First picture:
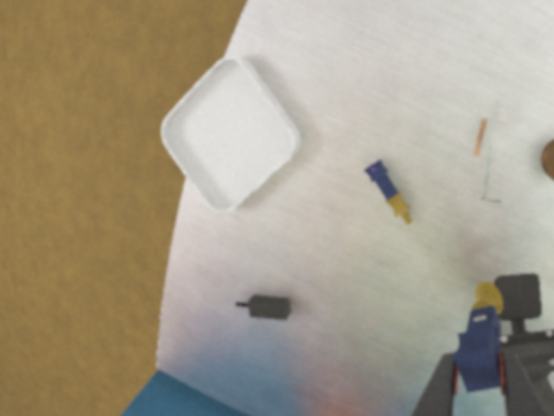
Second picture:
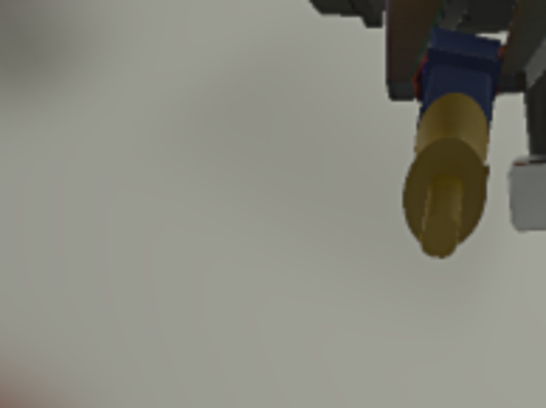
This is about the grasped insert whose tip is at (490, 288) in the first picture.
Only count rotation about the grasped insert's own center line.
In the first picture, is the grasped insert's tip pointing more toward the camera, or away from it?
Away
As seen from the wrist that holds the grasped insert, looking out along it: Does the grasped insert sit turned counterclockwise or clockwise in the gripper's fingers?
Counterclockwise
